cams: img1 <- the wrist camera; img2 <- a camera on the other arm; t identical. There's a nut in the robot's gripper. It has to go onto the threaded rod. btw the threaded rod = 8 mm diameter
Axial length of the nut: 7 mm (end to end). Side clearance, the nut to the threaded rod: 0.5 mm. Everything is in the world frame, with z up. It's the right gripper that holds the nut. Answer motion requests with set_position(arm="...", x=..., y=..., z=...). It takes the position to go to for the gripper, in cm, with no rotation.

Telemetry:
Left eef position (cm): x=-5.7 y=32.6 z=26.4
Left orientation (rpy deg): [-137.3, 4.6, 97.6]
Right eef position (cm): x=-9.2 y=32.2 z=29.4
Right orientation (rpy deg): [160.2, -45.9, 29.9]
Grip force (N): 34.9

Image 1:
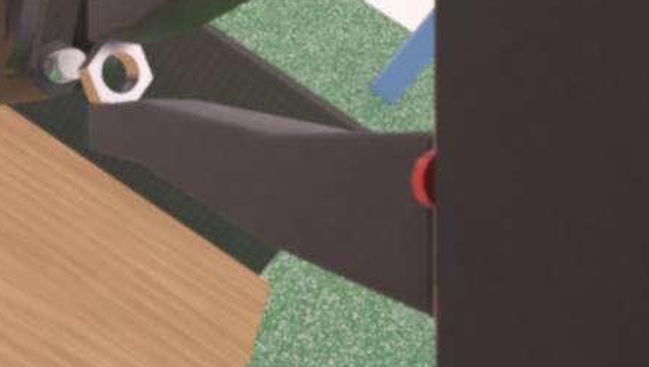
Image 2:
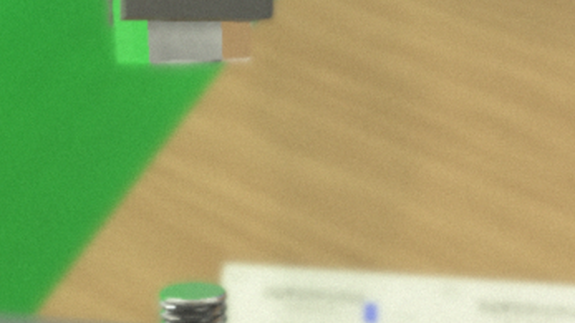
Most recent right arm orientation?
[160.2, -45.9, 29.9]
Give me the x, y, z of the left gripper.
x=-5.7 y=32.6 z=26.4
